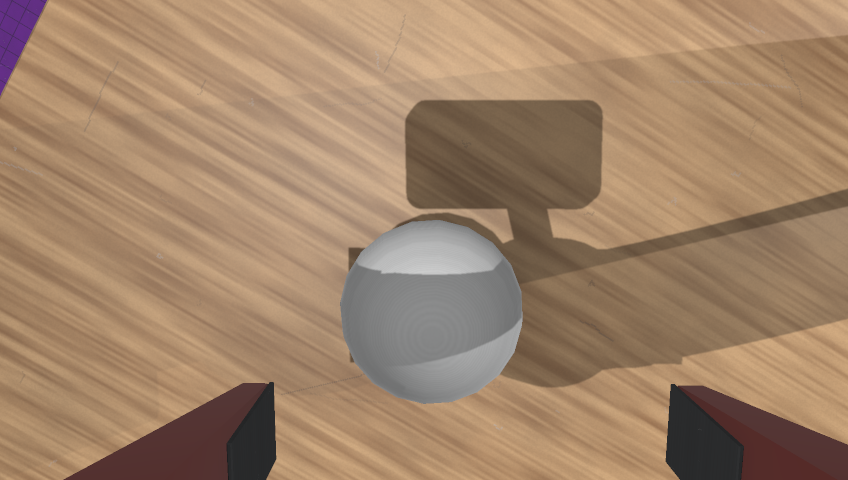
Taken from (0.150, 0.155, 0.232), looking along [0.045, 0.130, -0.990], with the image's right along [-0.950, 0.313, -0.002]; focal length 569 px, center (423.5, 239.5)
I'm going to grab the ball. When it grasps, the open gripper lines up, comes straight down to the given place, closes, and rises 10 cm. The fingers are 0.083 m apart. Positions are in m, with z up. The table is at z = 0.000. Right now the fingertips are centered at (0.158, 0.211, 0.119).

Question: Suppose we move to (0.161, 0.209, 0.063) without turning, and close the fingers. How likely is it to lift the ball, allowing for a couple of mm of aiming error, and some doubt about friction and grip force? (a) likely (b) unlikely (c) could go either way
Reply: b

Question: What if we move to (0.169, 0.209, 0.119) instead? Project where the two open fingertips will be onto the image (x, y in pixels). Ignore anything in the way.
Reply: (225, 431) and (616, 433)

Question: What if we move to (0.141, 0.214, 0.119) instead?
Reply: (354, 411) and (748, 413)

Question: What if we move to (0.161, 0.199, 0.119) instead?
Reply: (243, 374) and (640, 376)

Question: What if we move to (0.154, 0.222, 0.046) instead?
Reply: (352, 350) and (597, 352)
